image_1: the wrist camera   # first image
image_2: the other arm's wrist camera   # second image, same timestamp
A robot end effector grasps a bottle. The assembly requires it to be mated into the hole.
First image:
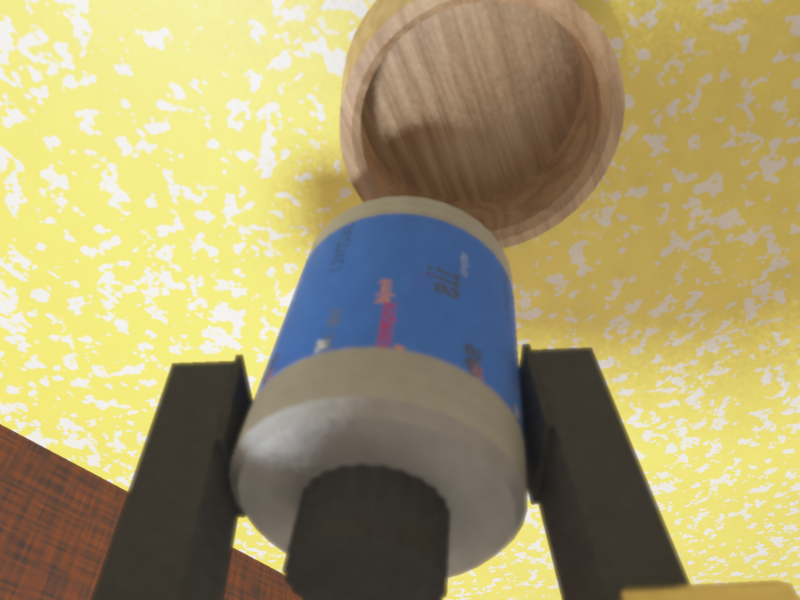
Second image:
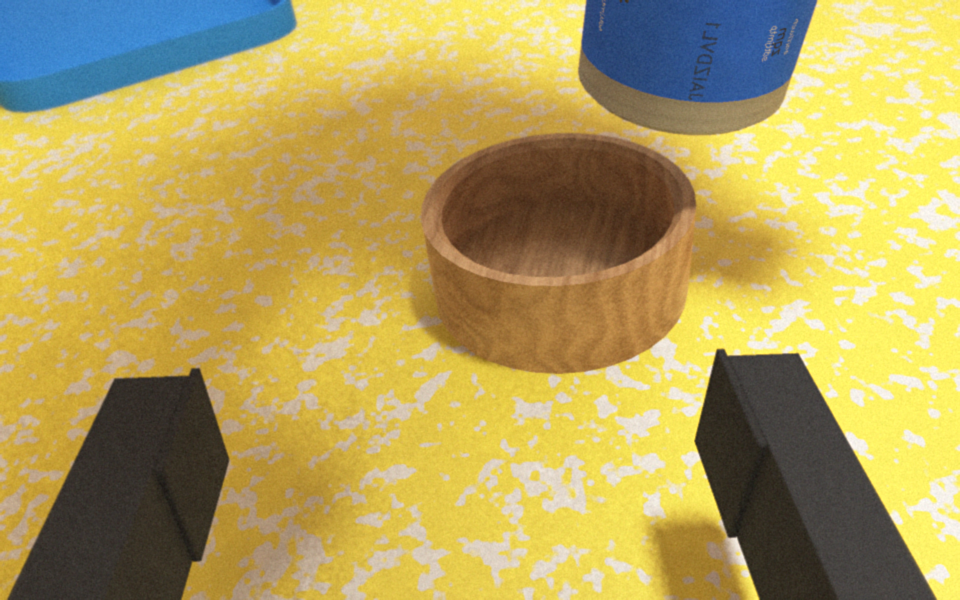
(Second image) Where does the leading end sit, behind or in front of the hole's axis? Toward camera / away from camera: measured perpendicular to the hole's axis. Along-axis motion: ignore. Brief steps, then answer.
The second image: leading end at (678, 84), hole at (555, 199)
The first image: leading end at (408, 282), hole at (481, 133)
Let g be the gap along the axis, d the offset away from the second image's camera, and s the offset to the right in the second image
s ≈ 29.3 mm
In the second image it looks 25.7 mm out along the axis: 0.84 g + 0.54 d - 0.05 s = 25.7
In the first image it looks 25.9 mm out along the axis: 0.42 g + 0.9 d + 0.08 s = 25.9
Solving: g = 22.2 mm, d = 15.8 mm
=> behind
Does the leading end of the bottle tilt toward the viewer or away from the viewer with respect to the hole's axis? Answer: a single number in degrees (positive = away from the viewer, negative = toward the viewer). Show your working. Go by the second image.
If it were straight, the bottle would be seen about 65° from end-on
It's seen about 62° from end-on
Its back end leans 65 - 62 = 3° toward the viewer, so its leading end points away from the viewer
=> 3
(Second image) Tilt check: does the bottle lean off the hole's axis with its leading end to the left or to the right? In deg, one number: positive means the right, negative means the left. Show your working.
Leading end at (678, 84)
10 mm back along its center line: (686, 45)
If it were straight, that would be at (681, 44)
The difference has a component of 5.7 px to the right
At about 4.44 px/mm, that's 5.7 / 4.44 = 1.3 mm
Its back end leans asin(1.3 / 10) = 7° that way, so its leading end points to the left
=> -7
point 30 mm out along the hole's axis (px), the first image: (502, 193)
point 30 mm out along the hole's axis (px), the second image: (550, 87)
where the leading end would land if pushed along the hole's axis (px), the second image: (672, 164)
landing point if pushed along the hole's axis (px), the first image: (404, 233)
